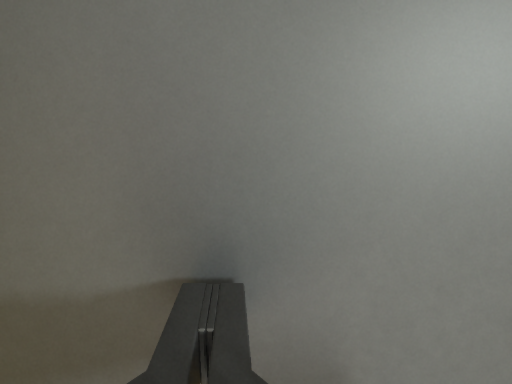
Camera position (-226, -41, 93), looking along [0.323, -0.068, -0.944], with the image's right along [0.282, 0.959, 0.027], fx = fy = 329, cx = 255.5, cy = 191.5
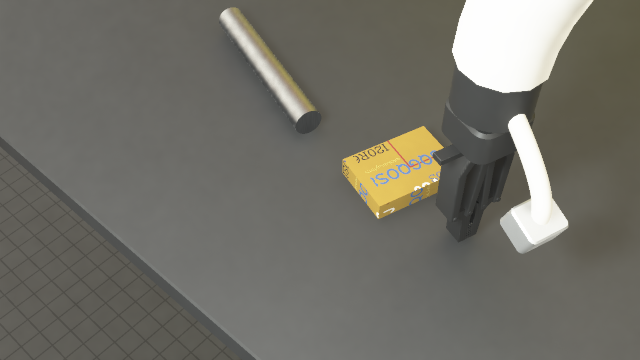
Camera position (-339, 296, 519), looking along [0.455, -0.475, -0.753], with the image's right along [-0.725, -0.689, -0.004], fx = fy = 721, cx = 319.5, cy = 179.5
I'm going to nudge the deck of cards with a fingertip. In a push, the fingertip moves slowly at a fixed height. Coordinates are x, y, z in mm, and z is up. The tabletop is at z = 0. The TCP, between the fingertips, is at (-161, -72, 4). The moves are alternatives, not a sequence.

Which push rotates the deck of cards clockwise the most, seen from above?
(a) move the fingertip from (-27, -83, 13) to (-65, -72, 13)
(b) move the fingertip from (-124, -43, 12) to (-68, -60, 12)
(b)

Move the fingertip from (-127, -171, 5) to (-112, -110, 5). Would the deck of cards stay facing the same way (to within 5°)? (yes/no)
no

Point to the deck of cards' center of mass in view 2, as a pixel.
(401, 170)
